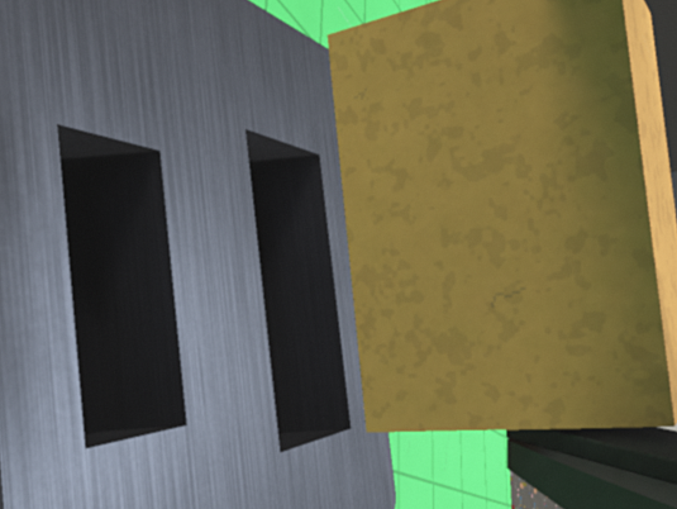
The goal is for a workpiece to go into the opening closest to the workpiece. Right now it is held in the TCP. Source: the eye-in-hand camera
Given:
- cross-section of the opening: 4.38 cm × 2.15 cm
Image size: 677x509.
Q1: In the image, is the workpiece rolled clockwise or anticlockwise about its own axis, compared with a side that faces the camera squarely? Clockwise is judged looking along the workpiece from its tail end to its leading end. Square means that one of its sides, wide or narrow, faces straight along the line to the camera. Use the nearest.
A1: clockwise

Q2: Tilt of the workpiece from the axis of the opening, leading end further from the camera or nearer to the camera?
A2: further

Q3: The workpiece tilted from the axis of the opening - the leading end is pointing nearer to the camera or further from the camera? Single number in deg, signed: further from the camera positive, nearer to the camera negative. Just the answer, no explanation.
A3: 3

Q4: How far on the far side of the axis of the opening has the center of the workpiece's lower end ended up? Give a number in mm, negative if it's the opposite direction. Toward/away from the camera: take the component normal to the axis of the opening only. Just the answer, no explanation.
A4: -2.3

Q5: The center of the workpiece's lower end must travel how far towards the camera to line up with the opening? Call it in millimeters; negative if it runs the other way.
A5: -2.3

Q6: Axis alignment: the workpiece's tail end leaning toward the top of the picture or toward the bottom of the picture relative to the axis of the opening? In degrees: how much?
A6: down, 1°

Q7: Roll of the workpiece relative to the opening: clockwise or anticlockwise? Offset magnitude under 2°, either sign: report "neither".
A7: neither

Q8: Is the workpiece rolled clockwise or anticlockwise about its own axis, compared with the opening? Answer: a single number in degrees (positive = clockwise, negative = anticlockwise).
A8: -1
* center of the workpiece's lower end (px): [388, 235]
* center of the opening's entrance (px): [126, 284]
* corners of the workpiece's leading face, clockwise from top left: [326, 34], [406, 78], [441, 405], [366, 432]
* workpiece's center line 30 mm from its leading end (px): [656, 193]
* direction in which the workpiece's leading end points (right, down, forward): [-0.86, 0.11, 0.49]
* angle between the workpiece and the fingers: 34°
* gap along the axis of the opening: 42.9 mm
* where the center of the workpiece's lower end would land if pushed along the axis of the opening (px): [115, 284]
